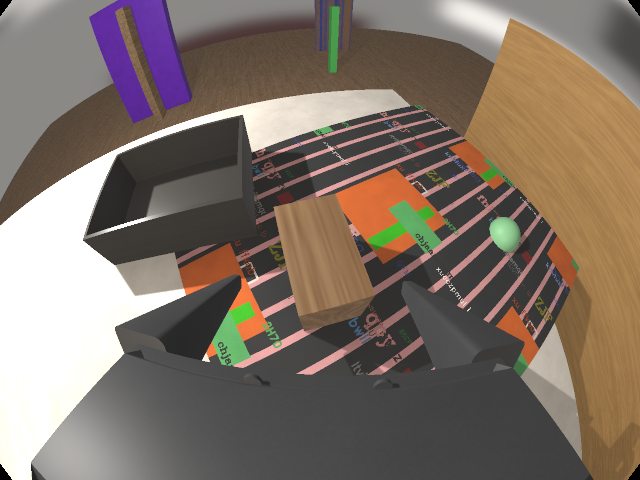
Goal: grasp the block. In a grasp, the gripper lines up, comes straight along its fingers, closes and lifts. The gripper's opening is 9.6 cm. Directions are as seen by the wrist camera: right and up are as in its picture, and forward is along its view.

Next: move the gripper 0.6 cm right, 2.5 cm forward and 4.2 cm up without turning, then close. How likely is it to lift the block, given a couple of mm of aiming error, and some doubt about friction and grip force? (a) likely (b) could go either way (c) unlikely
b

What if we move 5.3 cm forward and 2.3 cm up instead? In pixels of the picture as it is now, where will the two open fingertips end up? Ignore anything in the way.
[262, 242] and [381, 246]

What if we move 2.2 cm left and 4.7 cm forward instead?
[233, 270] and [354, 276]
